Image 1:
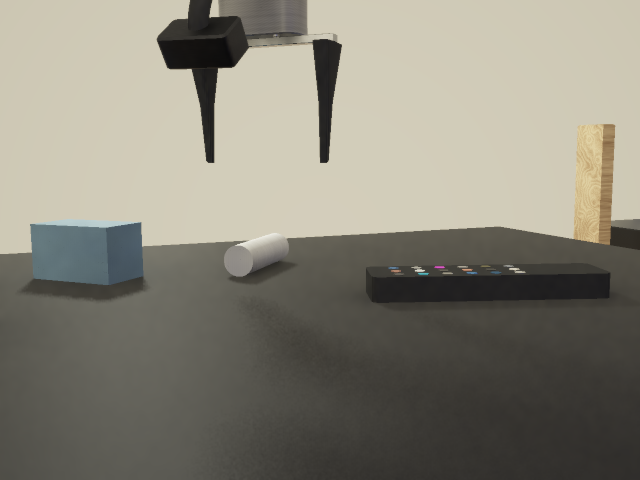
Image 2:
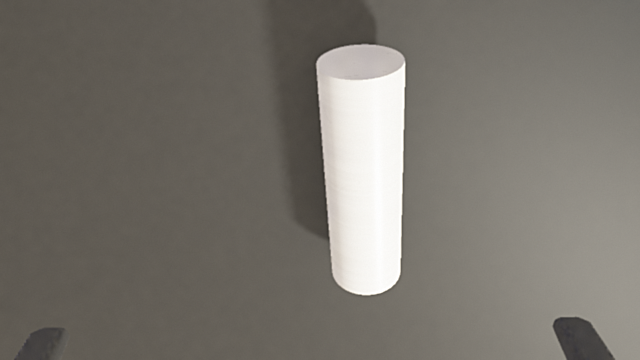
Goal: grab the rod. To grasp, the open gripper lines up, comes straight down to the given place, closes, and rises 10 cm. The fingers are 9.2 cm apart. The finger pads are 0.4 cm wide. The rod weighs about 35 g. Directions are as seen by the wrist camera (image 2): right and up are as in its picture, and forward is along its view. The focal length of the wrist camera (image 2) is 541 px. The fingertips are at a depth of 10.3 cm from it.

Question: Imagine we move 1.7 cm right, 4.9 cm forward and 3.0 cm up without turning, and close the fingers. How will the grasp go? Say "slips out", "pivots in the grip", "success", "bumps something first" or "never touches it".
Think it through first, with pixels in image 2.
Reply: Open fingertips: (211, 174) and (538, 169)
Their height above the table: 3.0 cm
Way in: clear.
Between the pads: nothing. They close 0.6 cm short of it.
Answer: never touches it
